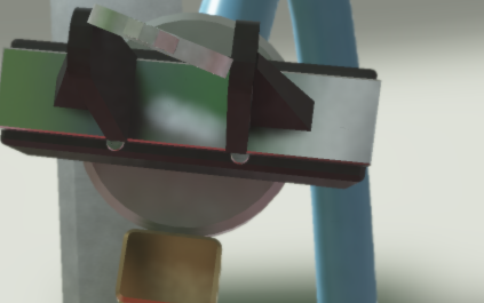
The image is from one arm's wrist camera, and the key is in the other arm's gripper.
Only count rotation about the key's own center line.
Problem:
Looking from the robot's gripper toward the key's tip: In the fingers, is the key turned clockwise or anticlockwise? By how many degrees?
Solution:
17 degrees anticlockwise
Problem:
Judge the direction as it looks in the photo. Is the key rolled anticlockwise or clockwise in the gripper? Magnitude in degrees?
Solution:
17 degrees clockwise
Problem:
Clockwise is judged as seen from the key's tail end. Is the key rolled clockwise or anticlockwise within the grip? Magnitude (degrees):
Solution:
17 degrees anticlockwise
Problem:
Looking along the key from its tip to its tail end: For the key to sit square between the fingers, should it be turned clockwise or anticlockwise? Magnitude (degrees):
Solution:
17 degrees anticlockwise
